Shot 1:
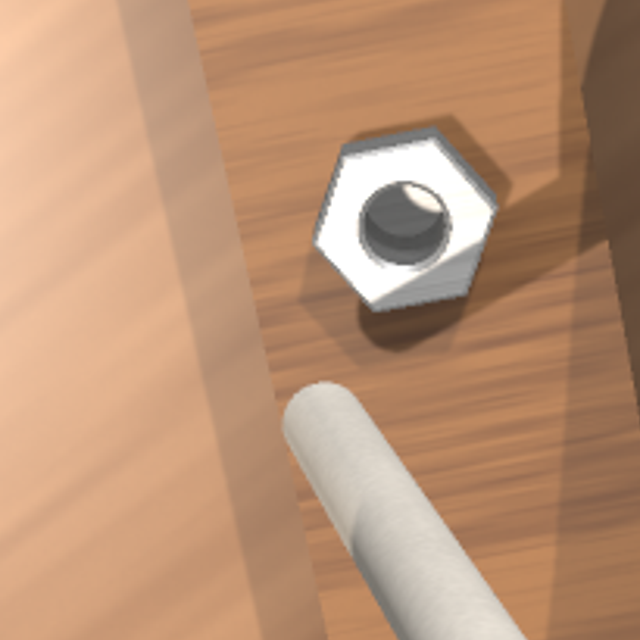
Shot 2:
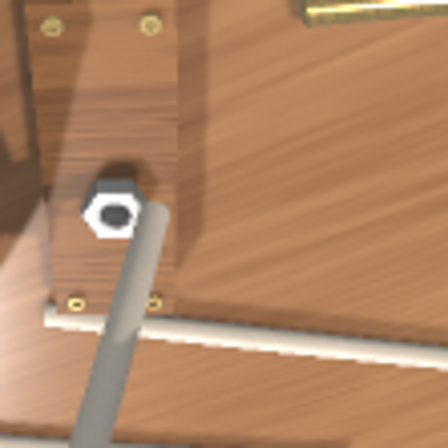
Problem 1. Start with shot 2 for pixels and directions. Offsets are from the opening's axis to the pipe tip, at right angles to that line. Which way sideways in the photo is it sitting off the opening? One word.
right
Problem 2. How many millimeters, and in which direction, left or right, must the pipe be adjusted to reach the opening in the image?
9 mm, left
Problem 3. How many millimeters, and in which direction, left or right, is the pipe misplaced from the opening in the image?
9 mm, right
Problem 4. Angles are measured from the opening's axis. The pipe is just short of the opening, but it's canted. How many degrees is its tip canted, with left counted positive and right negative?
-11°
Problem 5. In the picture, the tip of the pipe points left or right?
right
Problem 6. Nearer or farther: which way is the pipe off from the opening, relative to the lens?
Nearer
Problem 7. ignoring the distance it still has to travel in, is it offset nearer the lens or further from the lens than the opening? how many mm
nearer the lens, 12 mm
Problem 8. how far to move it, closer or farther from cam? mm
farther, 12 mm
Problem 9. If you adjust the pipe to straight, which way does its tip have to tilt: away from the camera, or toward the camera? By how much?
Away from the camera, 2 degrees
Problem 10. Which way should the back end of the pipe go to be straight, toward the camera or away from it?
Toward the camera, by 2°.
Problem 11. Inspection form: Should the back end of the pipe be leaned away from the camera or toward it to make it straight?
The back end should be leaned 2° toward the camera.
